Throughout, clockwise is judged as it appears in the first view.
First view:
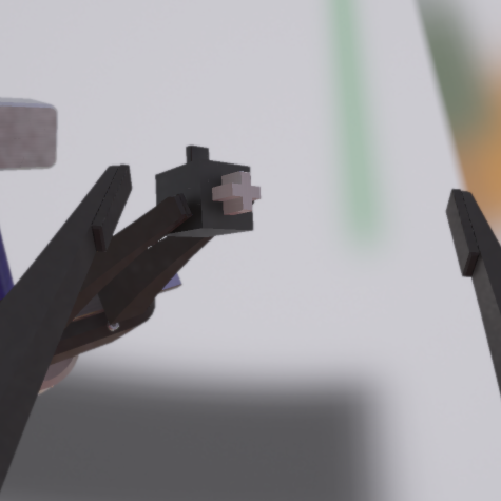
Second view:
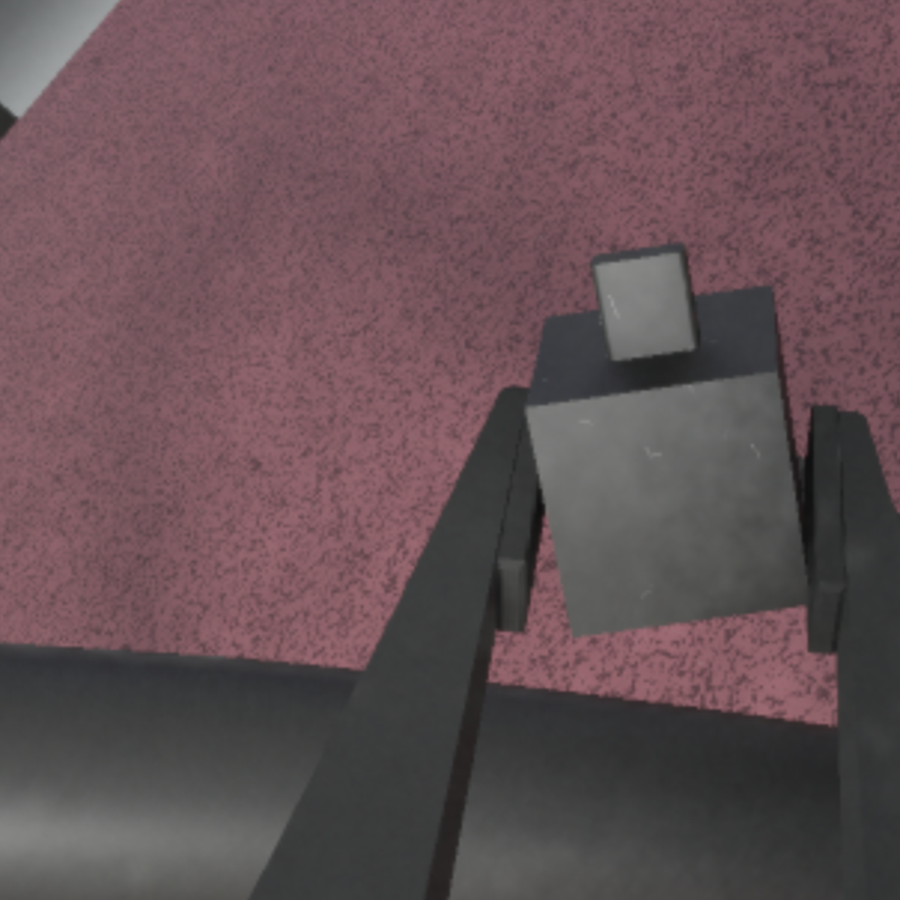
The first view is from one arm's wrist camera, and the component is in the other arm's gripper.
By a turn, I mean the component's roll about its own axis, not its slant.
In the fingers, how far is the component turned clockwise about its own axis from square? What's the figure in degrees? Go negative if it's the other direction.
13
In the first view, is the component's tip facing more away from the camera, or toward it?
toward
